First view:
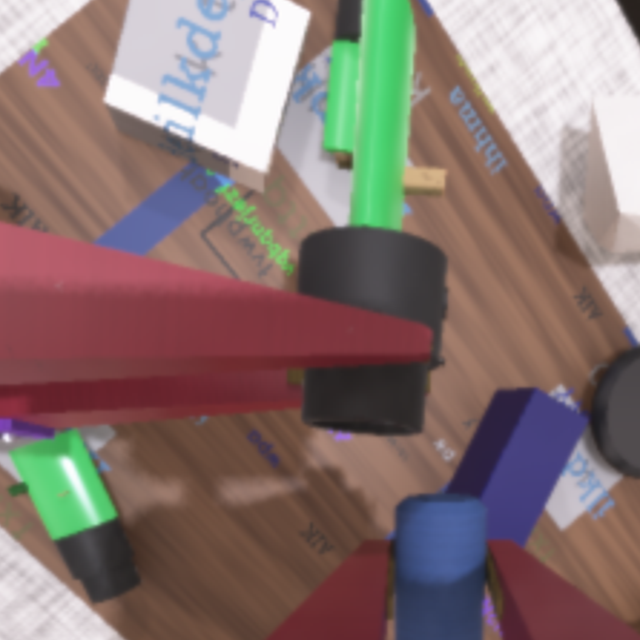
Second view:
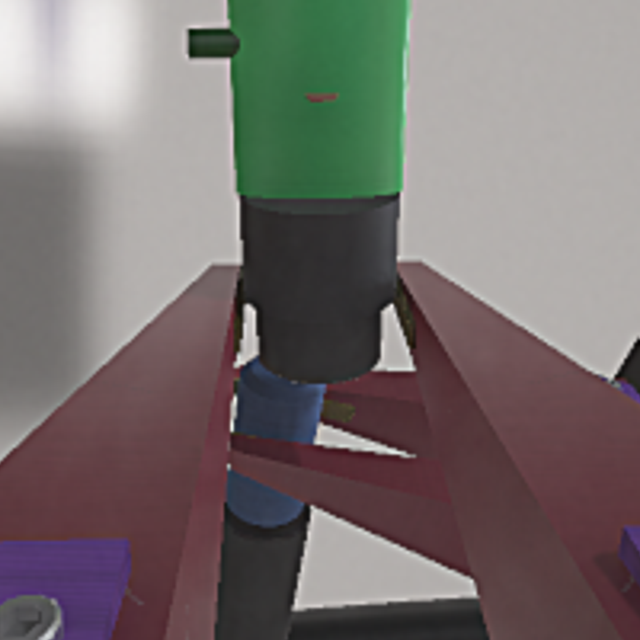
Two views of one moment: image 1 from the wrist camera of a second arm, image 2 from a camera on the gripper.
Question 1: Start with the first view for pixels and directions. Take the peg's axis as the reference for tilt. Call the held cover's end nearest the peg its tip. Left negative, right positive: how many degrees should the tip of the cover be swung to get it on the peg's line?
4°
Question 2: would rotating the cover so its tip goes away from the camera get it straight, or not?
yes
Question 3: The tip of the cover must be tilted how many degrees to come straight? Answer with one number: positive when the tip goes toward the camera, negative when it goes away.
-8°
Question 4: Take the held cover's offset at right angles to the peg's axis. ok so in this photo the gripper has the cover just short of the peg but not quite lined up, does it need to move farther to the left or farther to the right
farther to the right
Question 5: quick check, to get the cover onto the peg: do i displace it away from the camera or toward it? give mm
away from the camera, 3.8 mm
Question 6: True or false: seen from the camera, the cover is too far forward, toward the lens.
True
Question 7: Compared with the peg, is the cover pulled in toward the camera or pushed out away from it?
Pulled in
